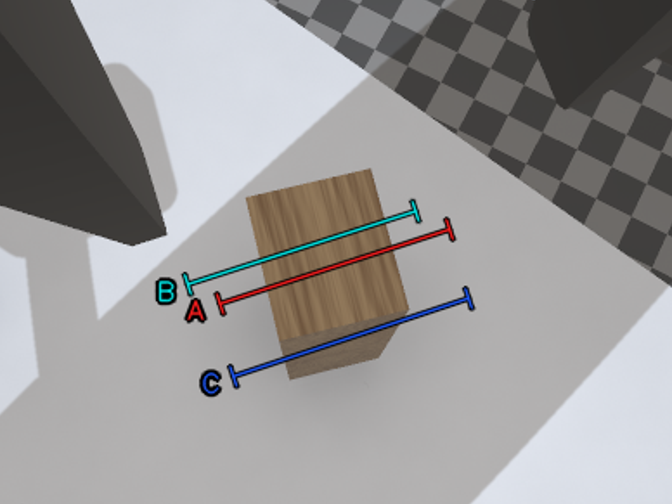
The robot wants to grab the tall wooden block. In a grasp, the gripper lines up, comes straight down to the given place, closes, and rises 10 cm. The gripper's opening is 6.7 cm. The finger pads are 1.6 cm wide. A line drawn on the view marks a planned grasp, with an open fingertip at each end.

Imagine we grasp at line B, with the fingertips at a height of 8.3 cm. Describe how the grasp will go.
It's held firmly, and lifts cleanly.
